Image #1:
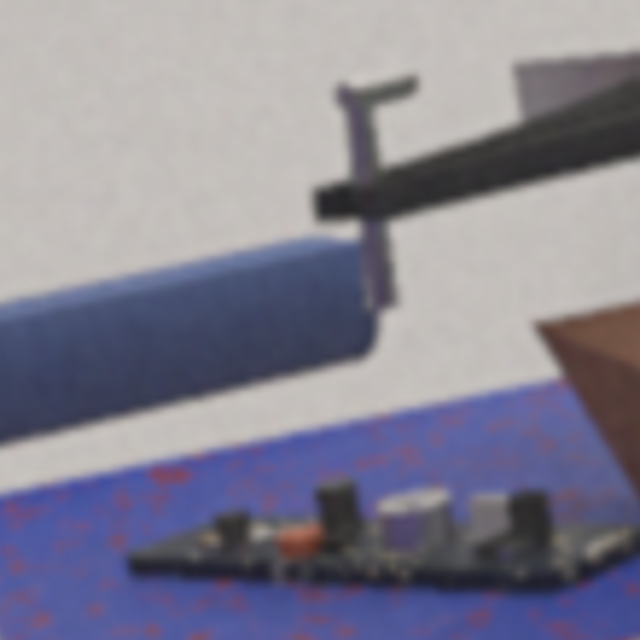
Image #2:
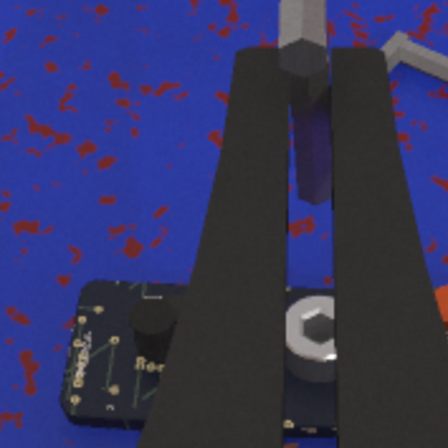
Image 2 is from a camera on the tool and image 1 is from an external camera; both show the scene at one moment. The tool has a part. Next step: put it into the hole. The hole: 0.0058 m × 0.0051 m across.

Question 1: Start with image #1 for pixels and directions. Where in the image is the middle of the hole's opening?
(413, 499)

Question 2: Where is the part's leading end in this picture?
(384, 308)

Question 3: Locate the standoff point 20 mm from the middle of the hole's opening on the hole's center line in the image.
(395, 383)

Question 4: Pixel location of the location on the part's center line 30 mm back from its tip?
(361, 133)

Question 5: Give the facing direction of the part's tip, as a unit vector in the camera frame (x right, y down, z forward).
[0.11, 0.99, 0.10]

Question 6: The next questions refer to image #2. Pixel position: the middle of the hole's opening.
(320, 325)

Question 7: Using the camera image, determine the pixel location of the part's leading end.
(316, 191)

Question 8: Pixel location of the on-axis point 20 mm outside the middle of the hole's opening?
(320, 252)

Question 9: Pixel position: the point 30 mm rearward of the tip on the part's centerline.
(306, 23)

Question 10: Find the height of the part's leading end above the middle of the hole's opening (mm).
33.1 mm

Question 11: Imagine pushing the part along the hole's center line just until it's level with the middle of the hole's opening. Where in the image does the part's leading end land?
(315, 323)

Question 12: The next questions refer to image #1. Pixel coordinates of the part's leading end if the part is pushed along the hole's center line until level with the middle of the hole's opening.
(414, 500)

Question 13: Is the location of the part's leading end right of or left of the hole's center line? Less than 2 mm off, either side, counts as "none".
none

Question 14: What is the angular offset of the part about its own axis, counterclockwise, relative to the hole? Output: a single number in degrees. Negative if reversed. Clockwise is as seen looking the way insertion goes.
+1

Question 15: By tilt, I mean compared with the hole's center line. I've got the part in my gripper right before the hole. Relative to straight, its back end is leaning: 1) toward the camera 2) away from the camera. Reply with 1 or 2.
1

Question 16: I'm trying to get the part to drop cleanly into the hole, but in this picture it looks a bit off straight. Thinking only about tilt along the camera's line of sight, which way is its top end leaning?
Toward the camera

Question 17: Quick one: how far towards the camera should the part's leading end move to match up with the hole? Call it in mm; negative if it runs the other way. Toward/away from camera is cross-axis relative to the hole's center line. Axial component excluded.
-0.9

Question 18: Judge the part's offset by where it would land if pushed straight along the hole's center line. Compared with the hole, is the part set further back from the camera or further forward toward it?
Further forward

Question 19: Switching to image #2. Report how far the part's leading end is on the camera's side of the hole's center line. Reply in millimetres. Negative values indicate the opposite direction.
-0.5
